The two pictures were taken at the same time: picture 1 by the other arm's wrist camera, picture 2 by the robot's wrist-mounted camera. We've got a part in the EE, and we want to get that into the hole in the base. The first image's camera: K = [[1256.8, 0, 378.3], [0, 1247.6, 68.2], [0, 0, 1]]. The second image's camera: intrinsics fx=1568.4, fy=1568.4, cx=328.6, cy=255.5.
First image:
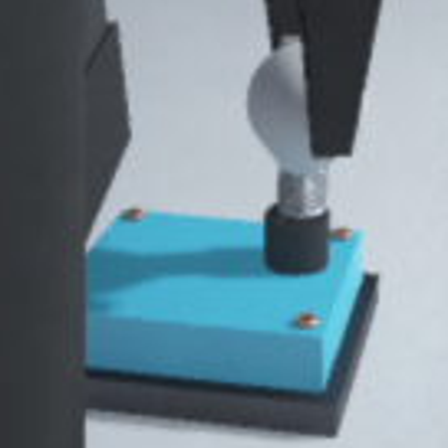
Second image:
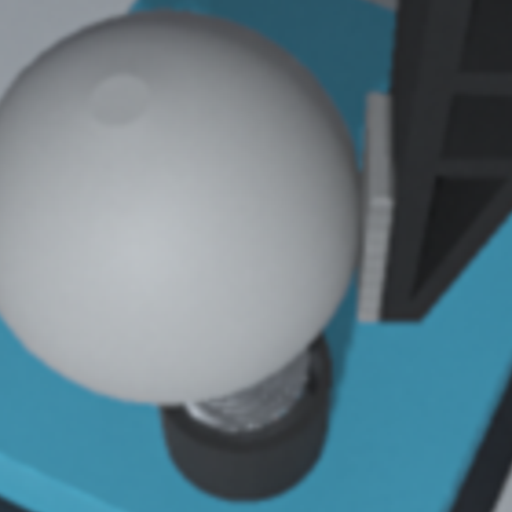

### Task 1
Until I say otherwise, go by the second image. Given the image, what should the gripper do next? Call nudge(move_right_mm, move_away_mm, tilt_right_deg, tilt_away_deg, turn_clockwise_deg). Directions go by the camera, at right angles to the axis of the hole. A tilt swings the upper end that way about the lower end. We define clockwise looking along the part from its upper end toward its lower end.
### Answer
nudge(0.1, 1.1, 10, -1, 0)
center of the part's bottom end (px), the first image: (301, 204)
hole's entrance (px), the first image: (297, 212)
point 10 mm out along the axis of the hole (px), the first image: (297, 179)
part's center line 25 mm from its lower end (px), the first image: (305, 126)
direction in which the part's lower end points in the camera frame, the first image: [-0.08, 0.88, 0.47]
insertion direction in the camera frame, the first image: [-0.03, 0.95, 0.32]
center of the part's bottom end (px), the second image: (242, 368)
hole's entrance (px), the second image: (243, 368)
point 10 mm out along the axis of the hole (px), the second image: (241, 325)
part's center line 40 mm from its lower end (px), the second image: (146, 159)
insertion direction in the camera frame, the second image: [-0.03, 0.47, 0.88]
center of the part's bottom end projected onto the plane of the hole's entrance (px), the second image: (243, 378)
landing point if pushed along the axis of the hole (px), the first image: (301, 212)
